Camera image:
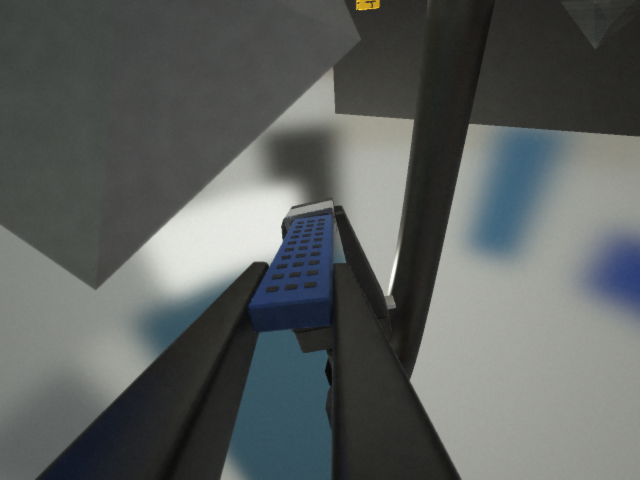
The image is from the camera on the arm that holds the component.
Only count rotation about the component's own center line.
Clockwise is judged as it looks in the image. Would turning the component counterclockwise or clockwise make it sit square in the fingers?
Clockwise

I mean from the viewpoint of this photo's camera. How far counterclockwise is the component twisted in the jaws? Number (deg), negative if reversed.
+8

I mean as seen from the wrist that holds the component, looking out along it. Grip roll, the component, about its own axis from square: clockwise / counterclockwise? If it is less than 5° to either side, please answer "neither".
Counterclockwise

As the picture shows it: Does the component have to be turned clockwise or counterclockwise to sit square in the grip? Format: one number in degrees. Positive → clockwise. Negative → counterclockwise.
+8
